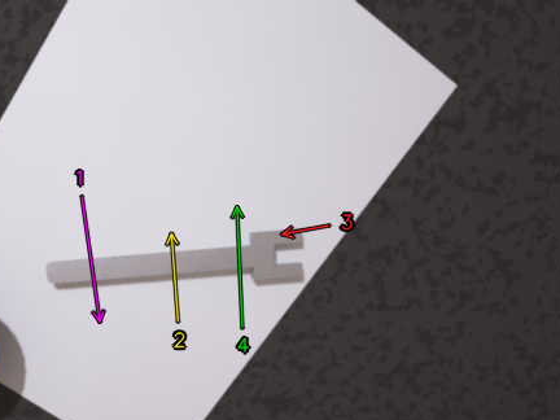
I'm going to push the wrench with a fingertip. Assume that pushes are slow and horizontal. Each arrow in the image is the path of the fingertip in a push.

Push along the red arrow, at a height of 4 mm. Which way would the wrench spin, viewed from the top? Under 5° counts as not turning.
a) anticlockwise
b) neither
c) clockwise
b
